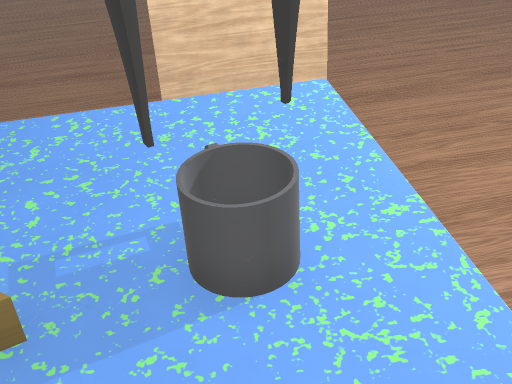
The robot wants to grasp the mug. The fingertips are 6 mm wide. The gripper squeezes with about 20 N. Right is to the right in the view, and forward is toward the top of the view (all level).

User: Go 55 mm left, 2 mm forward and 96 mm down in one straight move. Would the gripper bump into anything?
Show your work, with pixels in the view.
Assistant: Path of the gripper's tip: [221, 122] to [163, 232]
Height above the table: 109 mm to 12 mm
After 73 mm, a finger hits the mug at [242, 142].
Answer: Yes
